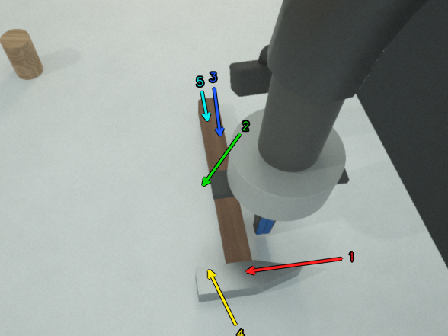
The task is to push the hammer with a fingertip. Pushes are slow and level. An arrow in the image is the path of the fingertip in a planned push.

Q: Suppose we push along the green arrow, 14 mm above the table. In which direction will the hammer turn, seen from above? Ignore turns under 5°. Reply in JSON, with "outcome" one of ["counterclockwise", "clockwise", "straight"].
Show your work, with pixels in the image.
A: The push goes from (239, 134) to (203, 184).
In the image, it goes mostly down.
The center of mass is at (236, 265).
The push's line passes left of the center of mass.
Pushing down, left of the center of mass, turns it counterclockwise.
Answer: {"outcome": "counterclockwise"}
